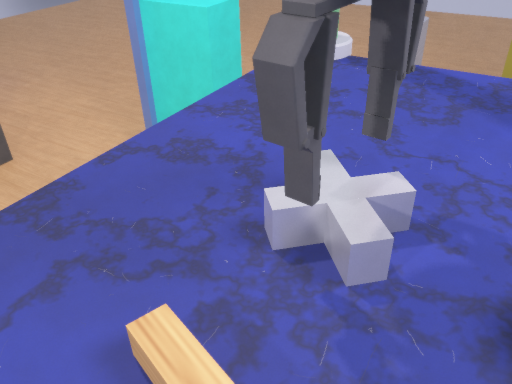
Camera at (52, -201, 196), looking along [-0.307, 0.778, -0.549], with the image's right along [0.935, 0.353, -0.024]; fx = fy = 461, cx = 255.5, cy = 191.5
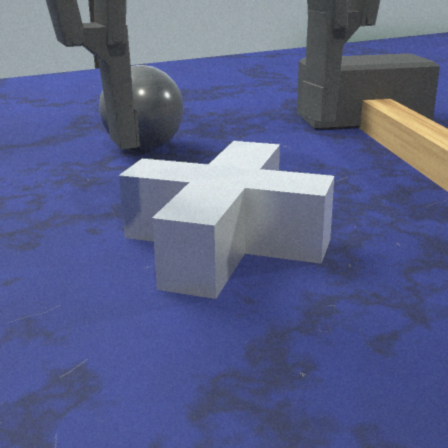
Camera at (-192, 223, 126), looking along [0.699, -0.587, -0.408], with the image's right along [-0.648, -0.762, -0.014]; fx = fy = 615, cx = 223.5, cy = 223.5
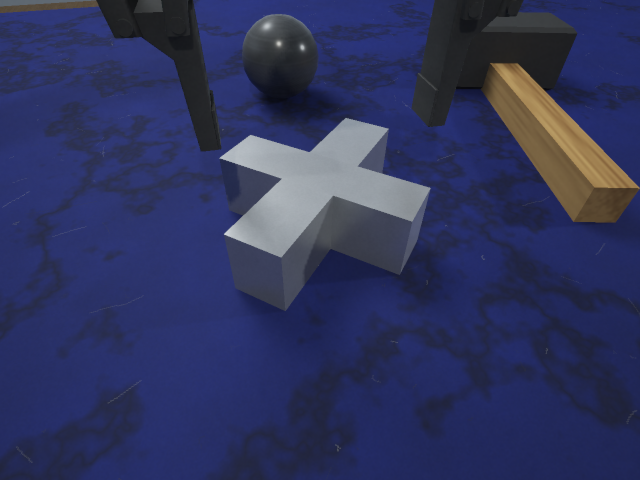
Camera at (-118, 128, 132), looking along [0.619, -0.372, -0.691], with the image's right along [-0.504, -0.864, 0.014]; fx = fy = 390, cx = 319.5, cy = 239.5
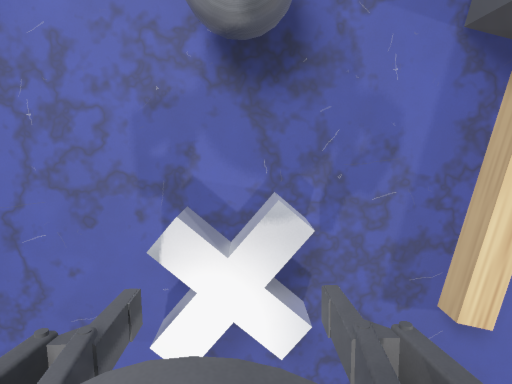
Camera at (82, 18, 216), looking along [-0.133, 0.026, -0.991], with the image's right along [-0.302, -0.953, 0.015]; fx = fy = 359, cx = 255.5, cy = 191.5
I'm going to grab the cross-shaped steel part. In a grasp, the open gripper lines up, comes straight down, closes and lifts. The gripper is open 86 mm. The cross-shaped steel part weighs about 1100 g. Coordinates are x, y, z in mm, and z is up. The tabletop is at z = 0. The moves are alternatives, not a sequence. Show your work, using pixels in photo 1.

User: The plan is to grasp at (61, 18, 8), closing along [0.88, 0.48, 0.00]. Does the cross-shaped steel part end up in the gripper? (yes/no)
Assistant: Open fingertips: (338, 276) and (477, 260)
Their height above the table: 8 mm
Way in: clear.
The fingers overlap it by 24 mm from their tips.
They meet a corner or a slope.
That's too steep for friction to hold.
Answer: no

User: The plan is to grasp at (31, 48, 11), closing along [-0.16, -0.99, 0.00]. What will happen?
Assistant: Open fingertips: (342, 263) and (385, 192)
Their height above the table: 11 mm
Way in: a finger hits the cross-shaped steel part at (346, 236).
Answer: A finger hits the cross-shaped steel part on the way in.
